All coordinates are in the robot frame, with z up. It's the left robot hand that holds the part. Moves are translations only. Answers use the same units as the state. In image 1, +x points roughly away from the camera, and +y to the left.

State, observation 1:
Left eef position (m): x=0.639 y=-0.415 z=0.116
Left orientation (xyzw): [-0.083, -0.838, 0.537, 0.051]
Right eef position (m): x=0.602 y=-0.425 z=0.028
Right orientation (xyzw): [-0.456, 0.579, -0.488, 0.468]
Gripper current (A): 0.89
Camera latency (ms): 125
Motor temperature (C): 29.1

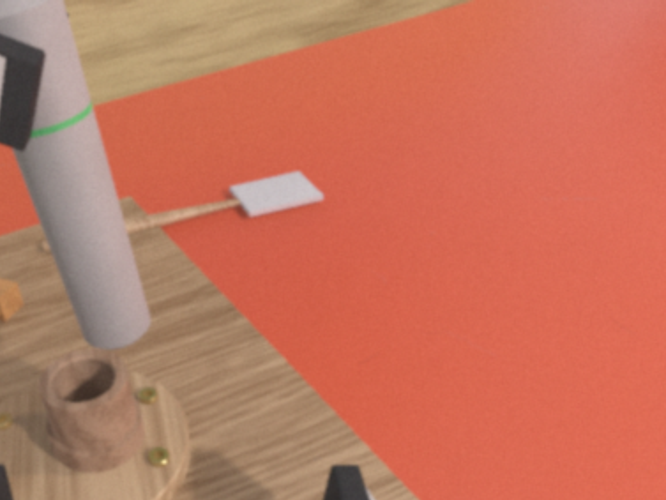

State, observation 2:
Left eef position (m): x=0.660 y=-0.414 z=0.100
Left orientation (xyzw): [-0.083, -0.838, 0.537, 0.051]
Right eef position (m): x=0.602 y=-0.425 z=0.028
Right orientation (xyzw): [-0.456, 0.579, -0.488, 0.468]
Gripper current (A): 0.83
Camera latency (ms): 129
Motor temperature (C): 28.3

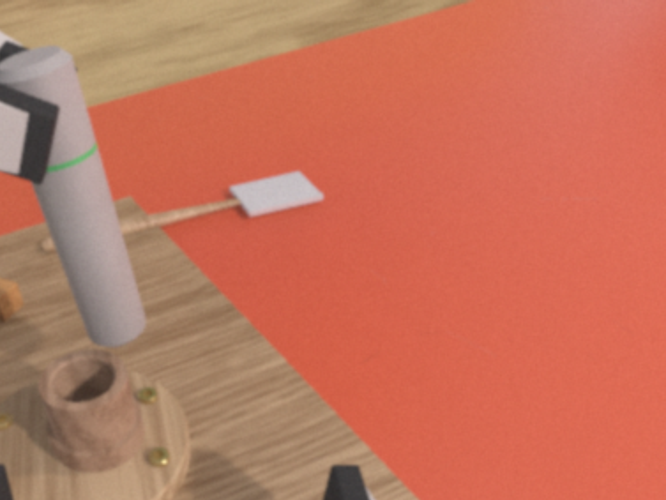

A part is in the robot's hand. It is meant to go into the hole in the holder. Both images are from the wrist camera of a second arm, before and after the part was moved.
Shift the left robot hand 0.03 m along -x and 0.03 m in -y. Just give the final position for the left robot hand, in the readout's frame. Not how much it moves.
x=0.630 y=-0.444 z=0.100
